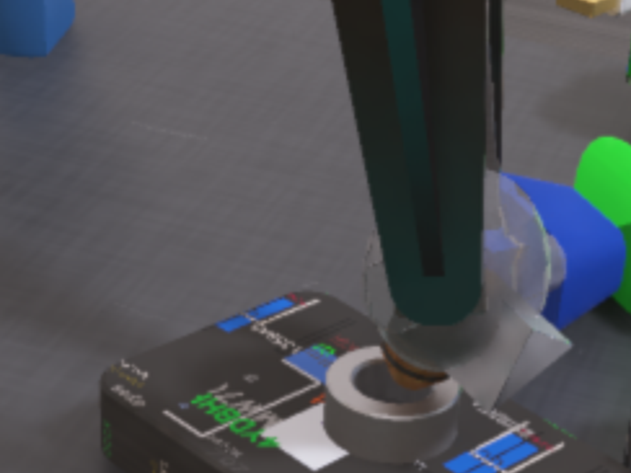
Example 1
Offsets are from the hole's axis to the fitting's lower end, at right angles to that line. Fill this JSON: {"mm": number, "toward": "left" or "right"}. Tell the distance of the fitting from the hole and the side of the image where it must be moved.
{"mm": 2.3, "toward": "left"}
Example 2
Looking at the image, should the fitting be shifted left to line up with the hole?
Yes
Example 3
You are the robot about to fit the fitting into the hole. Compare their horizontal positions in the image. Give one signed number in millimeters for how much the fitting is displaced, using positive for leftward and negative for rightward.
-2.3 mm
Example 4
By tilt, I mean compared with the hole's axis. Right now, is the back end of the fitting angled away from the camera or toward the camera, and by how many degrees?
Toward the camera, 8 degrees
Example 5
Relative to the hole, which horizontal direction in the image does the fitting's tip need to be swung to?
Right
